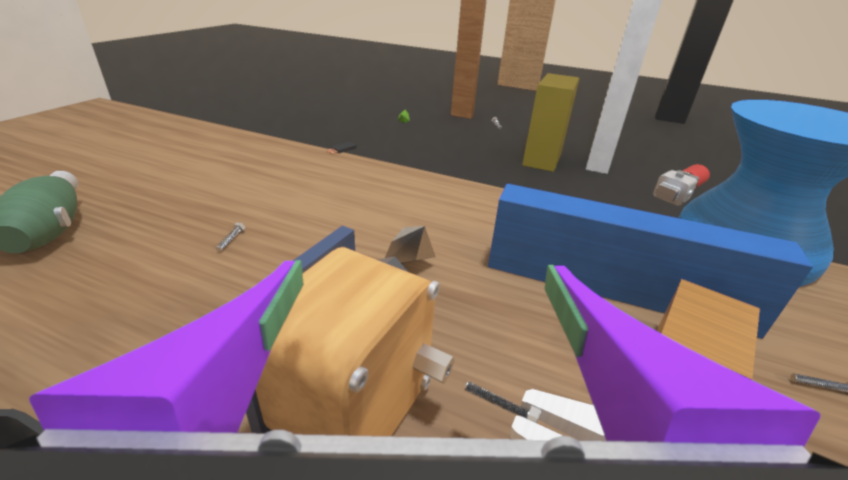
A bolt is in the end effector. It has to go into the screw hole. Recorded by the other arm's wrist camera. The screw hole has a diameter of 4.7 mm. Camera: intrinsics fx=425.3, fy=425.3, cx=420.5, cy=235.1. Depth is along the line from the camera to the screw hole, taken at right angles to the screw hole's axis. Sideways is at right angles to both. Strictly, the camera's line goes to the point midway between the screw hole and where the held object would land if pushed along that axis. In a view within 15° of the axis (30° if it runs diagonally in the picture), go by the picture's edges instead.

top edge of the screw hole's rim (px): [451, 364]
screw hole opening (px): [448, 370]

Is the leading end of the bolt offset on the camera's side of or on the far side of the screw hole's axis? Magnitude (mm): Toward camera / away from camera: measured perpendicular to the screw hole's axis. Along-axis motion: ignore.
2 mm to the camera's side
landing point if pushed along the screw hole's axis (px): [445, 375]
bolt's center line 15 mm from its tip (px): [506, 404]
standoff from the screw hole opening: 9 mm
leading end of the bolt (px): [466, 385]

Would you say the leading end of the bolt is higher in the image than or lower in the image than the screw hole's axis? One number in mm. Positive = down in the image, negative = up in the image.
+2

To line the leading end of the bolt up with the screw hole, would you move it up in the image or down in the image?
up
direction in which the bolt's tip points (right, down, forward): [-0.87, -0.31, 0.37]

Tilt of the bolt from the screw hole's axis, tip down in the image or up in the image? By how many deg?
0°
